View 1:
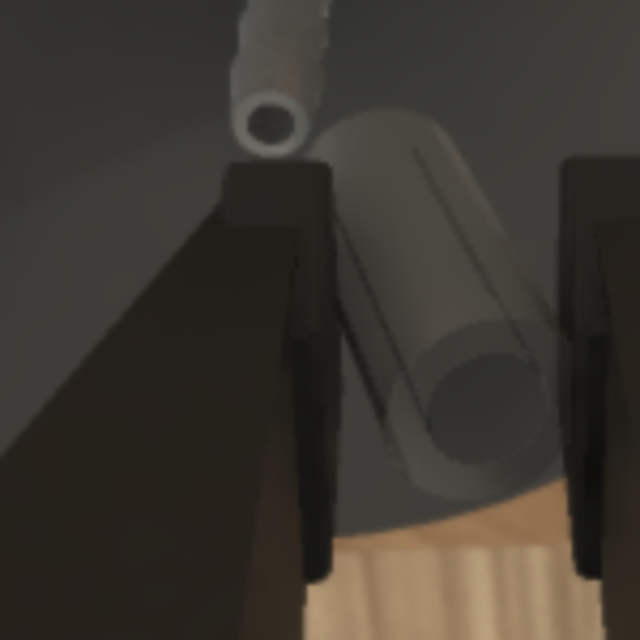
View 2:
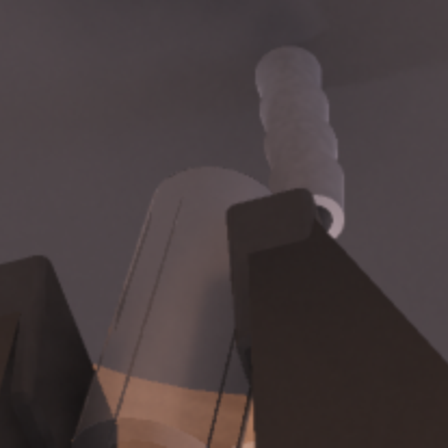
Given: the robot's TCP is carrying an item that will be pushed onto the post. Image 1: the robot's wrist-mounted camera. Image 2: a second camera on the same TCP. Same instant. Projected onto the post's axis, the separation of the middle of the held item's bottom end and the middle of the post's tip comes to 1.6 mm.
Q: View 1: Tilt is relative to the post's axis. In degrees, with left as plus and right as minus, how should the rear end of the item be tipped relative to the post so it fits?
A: +14.6°
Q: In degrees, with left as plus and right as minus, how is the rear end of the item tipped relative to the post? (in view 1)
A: -14.6°
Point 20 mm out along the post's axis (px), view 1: (243, 321)
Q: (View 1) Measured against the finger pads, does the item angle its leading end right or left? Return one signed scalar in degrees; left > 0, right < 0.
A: 15.4
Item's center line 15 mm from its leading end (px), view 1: (437, 306)
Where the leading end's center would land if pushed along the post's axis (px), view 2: (218, 205)
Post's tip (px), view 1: (270, 124)
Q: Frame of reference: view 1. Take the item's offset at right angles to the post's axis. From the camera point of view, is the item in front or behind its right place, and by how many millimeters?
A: Behind, 2.9 mm
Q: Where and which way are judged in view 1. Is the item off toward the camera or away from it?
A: away
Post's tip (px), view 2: (313, 221)
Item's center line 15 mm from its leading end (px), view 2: (181, 358)
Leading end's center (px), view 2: (219, 217)
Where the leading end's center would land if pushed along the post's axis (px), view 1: (378, 169)
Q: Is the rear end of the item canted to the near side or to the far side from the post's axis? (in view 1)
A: Near side
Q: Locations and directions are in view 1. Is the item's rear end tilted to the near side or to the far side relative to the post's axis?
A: Near side
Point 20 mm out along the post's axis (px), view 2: (341, 384)
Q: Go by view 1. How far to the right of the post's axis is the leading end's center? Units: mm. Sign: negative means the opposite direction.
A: 7.5
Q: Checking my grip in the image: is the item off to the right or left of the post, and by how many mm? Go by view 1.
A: Right, 7.5 mm
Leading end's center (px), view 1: (377, 183)
